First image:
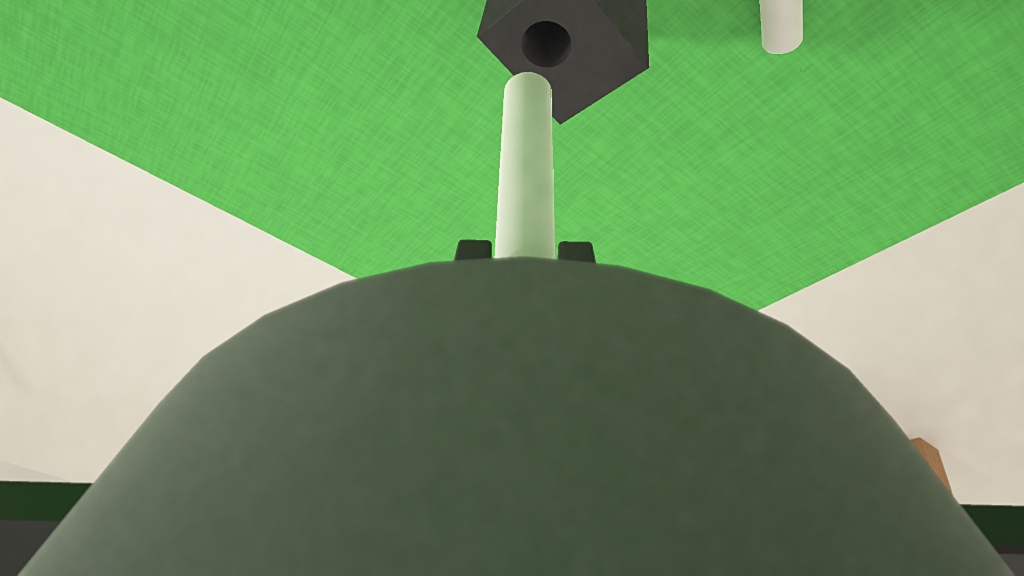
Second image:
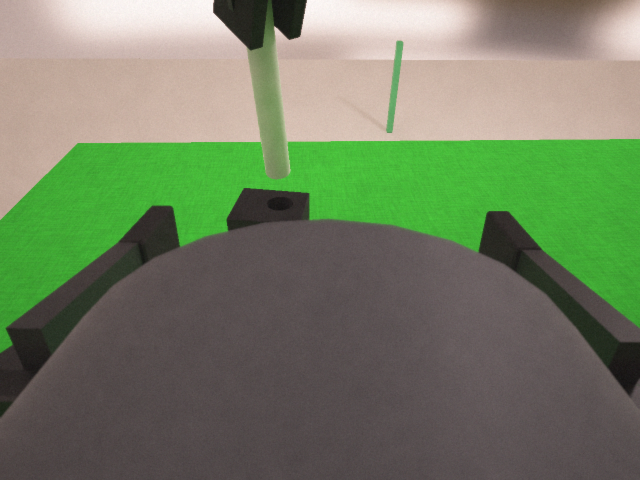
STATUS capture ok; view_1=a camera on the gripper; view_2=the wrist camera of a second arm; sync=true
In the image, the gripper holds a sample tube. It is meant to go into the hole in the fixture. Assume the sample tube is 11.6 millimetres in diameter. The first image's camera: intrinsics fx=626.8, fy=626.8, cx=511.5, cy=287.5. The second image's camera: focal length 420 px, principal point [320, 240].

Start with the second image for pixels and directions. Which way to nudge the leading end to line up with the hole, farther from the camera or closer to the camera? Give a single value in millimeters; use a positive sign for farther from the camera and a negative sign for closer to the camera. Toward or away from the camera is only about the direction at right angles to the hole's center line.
-5.8
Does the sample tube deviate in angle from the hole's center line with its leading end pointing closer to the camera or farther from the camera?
Farther
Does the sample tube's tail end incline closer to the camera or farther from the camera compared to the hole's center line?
Closer
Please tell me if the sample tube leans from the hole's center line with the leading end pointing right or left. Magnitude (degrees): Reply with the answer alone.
4° right
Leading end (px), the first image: [527, 90]
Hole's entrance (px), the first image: [546, 44]
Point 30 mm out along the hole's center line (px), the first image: [535, 117]
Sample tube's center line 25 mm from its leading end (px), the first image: [526, 158]
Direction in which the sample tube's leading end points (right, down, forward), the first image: [0.03, -0.79, 0.61]
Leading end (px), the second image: [278, 173]
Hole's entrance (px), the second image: [279, 203]
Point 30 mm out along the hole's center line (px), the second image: [277, 144]
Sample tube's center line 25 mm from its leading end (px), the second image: [271, 123]
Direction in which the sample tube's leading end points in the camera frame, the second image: [0.05, 0.78, 0.63]
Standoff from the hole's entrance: 12.9 mm
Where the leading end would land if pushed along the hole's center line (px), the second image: [279, 197]
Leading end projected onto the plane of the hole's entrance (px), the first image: [532, 61]
